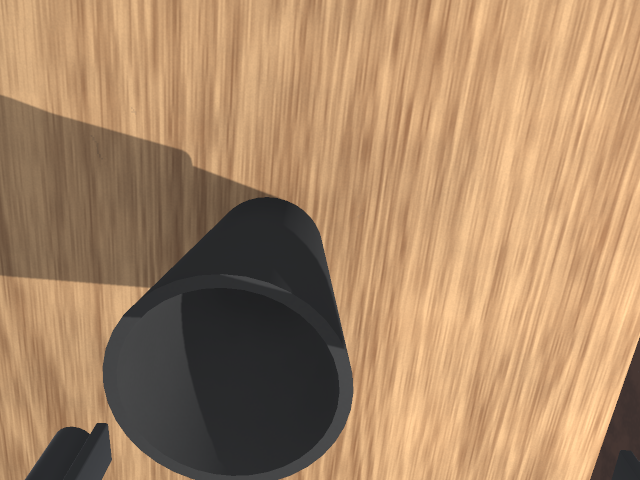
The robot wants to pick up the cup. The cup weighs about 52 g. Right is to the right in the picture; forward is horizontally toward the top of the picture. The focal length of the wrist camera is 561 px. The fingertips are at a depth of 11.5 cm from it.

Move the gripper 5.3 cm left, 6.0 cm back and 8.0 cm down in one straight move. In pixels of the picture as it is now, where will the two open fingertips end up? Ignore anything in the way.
(70, 420) and (342, 435)

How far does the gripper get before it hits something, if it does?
All the way
